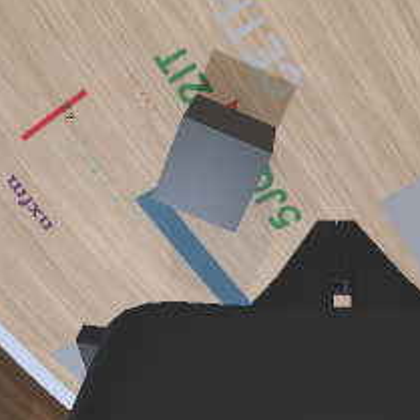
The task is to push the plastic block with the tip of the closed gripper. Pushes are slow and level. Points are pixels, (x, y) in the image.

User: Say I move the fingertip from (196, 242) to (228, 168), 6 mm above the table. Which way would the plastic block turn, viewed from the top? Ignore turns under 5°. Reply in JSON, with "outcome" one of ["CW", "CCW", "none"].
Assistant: {"outcome": "CCW"}
